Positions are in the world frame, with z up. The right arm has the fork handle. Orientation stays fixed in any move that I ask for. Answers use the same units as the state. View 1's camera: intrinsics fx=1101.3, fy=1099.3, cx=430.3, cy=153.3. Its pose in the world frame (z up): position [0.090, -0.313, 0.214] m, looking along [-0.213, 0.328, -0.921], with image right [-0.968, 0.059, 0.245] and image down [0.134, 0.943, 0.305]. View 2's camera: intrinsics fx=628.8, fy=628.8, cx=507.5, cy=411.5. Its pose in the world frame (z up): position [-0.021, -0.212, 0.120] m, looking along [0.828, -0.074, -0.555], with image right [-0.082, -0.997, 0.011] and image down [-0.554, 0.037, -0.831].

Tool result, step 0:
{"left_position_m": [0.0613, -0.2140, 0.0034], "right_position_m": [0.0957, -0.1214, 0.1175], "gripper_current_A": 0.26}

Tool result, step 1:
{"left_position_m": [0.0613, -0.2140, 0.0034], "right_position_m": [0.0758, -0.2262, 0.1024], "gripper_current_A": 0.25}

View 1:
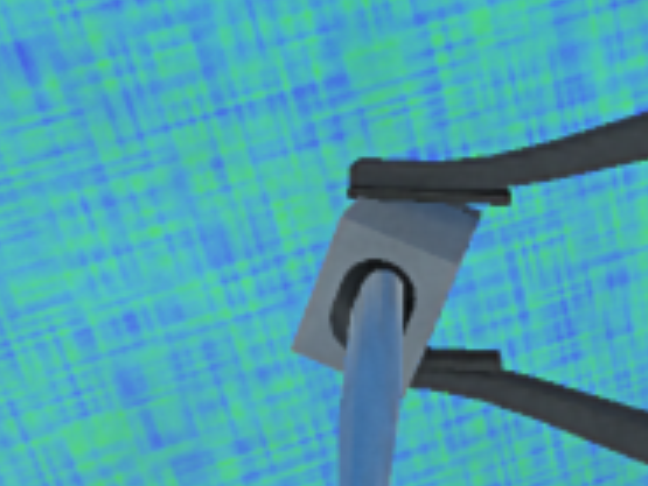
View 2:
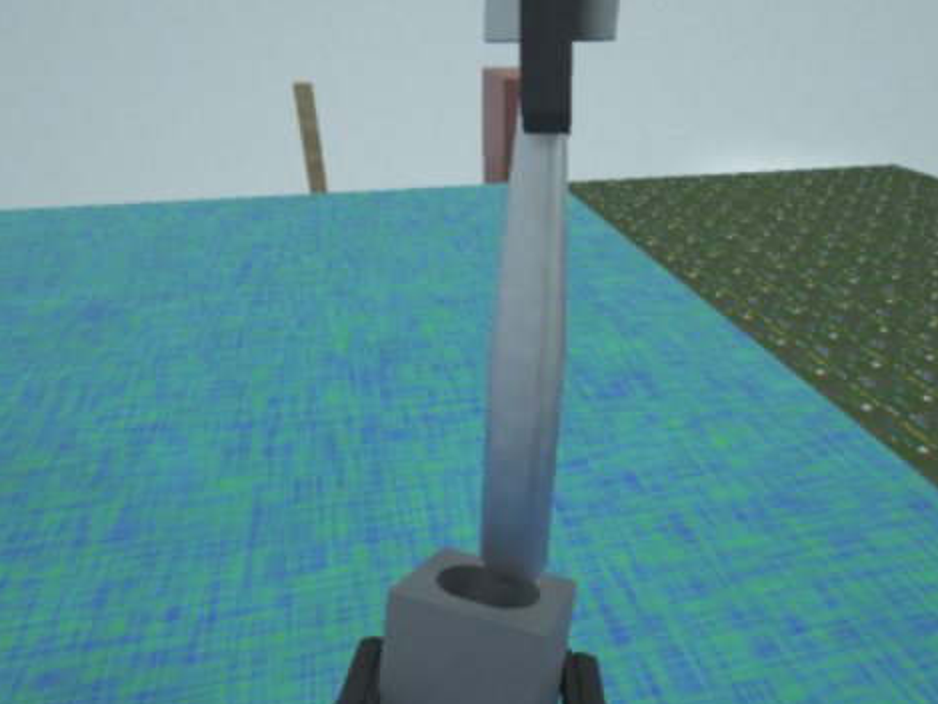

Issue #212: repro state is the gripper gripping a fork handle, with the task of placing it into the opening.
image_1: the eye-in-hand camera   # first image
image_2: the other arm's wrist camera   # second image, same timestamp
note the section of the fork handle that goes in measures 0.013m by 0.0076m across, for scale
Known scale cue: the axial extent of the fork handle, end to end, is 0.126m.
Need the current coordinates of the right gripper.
[0.0758, -0.2262, 0.1024]

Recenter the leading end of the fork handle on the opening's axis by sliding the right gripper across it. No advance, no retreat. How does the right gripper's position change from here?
[0.0019, 0.0039, -0.0002]
